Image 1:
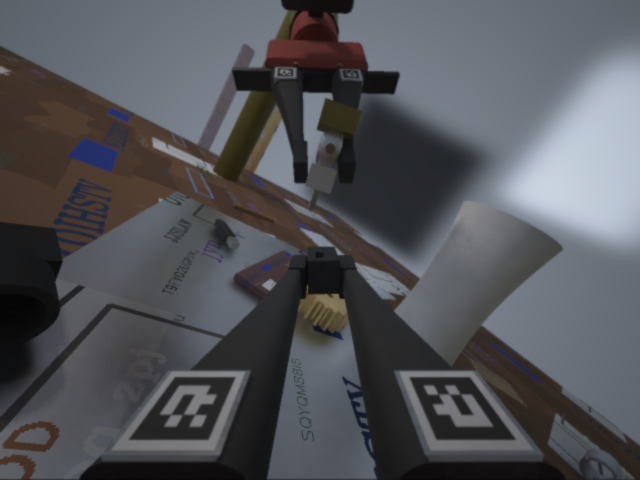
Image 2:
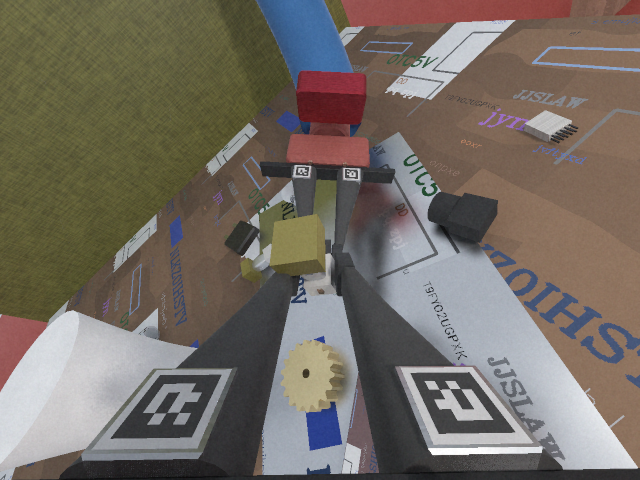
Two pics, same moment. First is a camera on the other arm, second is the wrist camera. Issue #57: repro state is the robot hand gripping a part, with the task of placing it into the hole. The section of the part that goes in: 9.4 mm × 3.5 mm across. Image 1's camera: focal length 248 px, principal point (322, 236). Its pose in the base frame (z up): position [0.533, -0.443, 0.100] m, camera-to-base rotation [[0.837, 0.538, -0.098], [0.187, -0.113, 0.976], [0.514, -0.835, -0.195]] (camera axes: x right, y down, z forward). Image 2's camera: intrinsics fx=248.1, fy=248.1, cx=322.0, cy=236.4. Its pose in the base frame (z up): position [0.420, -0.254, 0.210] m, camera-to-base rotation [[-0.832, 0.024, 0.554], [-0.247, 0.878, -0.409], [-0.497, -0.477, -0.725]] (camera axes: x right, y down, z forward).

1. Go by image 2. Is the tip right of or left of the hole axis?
Right
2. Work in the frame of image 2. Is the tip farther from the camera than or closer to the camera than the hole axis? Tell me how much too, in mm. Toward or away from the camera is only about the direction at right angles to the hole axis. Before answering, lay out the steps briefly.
Image 2: tip at (330, 287), hole at (323, 249)
Image 1: tip at (310, 211), hole at (319, 254)
Let g be the gap along the axis, d the offset away from image 2's camera, and s the offset to the right in image 2
s ≈ 6.9 mm
In image 2 it looks -23.9 mm out along the axis: 0.49 g + 0.87 d - 0.03 s = -23.9
In image 1 it looks 27.2 mm out along the axis: 0.95 g - 0.31 d + 0.01 s = 27.2
Solving: g = 16.6 mm, d = -36.6 mm
Answer: Closer, 36.6 mm
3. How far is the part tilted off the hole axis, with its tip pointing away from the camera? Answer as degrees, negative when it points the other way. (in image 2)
2
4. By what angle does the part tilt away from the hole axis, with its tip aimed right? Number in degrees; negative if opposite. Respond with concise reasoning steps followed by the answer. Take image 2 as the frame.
Tip at (330, 287)
50 mm back along its center line: (302, 250)
If it were straight, that would be at (335, 248)
The difference has a component of 32.2 px left
At about 2.17 px/mm, that's 32.2 / 2.17 = 14.8 mm
Its tail end leans asin(14.8 / 50) = 17° that way, so its tip points right
Answer: 17
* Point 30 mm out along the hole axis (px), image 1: (319, 193)
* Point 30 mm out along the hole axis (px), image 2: (324, 226)
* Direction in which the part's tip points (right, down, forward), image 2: [0.28, 0.51, 0.82]
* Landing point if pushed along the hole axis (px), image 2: (329, 296)
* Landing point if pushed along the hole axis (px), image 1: (310, 236)
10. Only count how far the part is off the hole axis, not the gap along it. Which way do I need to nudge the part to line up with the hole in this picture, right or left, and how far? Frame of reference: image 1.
Right, 5.0 mm
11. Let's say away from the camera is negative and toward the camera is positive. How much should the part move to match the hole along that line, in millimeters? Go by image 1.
+36.8 mm
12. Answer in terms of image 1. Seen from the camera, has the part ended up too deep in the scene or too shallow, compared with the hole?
Too deep
